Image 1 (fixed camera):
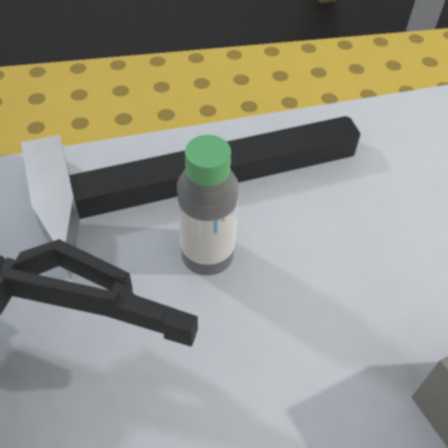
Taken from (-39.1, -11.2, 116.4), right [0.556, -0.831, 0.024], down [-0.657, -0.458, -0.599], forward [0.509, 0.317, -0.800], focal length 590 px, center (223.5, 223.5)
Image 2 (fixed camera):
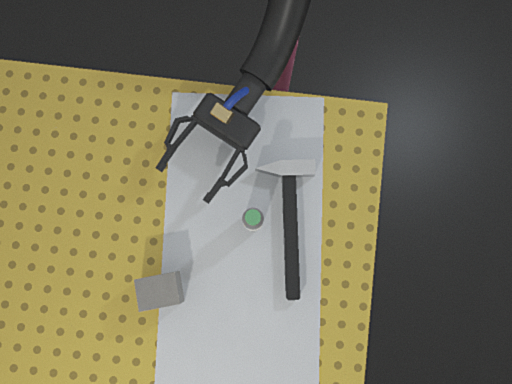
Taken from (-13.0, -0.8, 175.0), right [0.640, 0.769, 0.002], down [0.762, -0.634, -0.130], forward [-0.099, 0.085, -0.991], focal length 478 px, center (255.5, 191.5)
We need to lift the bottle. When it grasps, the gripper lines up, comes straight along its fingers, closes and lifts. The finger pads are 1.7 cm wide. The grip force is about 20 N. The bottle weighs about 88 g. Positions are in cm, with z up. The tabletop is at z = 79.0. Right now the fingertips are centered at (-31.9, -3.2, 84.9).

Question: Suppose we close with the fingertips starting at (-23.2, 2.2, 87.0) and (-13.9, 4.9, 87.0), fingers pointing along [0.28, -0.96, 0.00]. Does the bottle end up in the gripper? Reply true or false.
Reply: true
